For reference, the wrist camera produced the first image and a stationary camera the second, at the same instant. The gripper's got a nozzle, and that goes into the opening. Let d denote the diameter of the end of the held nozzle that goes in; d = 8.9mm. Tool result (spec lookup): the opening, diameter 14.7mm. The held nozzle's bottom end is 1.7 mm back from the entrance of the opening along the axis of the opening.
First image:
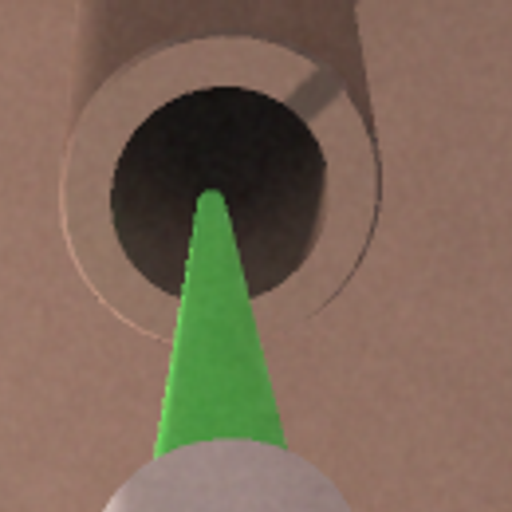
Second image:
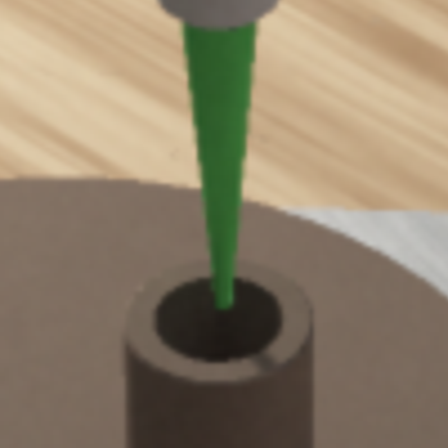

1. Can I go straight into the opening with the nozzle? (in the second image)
Yes. It's lined up and straight, so slide it straight in.
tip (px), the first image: [211, 203]
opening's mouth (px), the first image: [219, 199]
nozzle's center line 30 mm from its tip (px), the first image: [219, 422]
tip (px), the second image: [223, 304]
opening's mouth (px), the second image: [218, 318]
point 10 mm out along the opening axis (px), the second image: [217, 251]
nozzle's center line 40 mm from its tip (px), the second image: [219, 24]
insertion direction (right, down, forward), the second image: [-0.03, 0.81, 0.58]
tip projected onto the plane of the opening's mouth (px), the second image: [223, 316]
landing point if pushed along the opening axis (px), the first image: [211, 192]
